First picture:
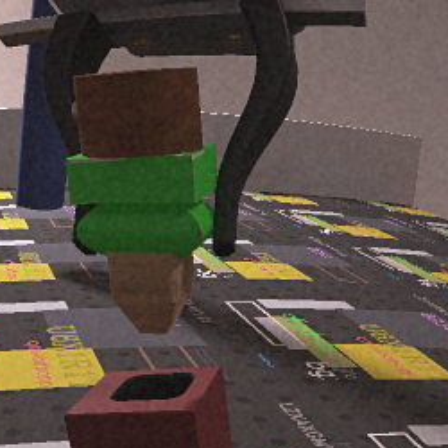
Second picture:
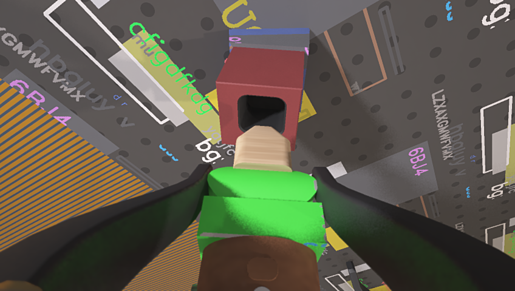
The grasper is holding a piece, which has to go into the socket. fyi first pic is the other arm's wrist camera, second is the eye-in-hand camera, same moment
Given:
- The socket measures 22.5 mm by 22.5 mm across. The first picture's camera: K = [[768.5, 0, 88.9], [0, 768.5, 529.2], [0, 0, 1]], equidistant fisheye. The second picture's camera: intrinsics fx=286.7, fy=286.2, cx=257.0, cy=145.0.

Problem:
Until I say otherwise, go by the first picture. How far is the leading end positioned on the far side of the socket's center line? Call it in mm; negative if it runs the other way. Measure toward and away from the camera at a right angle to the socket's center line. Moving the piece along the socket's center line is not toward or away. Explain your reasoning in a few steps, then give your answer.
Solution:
The first picture: leading end at (156, 328), socket at (153, 386)
The second picture: leading end at (262, 133), socket at (261, 116)
Let g be the gap along the axis, d the offset away from the first picture's camera, and s the offset to the right in the first picture
s ≈ 3.8 mm
In the first picture it looks 17.8 mm out along the axis: 0.95 g + 0.32 d = 17.8
In the second picture it looks 7.4 mm out along the axis: 0.6 g - 0.71 d - 0.38 s = 7.4
Solving: g = 17.9 mm, d = 2.6 mm
So: +2.6
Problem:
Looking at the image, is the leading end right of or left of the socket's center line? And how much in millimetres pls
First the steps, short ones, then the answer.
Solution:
Leading end at (156, 328), socket at (153, 386)
Gap along the axis ≈ 17.9 mm
Pushed straight in, it lands at (165, 382)
Its miss has a component of 12.0 px right
Scale that way ≈ 3.15 px/mm
Offset = 12.0 / 3.15 = 3.8 mm
So: 3.8 mm right
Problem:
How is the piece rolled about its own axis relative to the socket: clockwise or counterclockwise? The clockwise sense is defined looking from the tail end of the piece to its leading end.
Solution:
clockwise
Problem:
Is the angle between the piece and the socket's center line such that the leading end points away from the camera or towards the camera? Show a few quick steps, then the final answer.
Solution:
If it were straight, the piece would be seen about 76° from end-on
It's seen about 70° from end-on
Its tail end leans 76 - 70 = 6° towards the camera, so its leading end points away from the camera
So: away
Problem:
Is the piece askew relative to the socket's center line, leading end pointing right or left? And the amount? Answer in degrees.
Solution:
5° left
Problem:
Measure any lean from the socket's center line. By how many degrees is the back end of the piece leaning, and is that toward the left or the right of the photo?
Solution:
5°, toward the right.
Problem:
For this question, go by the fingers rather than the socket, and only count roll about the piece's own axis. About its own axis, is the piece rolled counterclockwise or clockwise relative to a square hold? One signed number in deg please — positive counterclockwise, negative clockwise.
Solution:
-4
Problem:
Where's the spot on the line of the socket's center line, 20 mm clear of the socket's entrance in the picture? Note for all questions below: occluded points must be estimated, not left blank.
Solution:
(143, 325)
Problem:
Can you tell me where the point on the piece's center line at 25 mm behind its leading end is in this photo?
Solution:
(150, 251)
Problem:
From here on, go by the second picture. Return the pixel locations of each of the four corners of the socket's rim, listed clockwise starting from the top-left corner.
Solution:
(238, 95), (285, 99), (282, 135), (240, 131)
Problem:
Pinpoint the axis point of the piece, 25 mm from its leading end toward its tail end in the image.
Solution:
(261, 178)
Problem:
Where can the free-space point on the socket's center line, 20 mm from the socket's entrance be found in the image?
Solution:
(255, 142)
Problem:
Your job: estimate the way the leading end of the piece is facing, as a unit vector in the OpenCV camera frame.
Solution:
[0.03, -0.72, 0.69]
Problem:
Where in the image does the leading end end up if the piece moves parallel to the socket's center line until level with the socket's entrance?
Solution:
(267, 111)
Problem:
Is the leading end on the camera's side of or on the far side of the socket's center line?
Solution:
camera's side
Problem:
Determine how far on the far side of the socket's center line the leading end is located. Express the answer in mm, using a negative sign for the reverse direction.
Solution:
-4.0
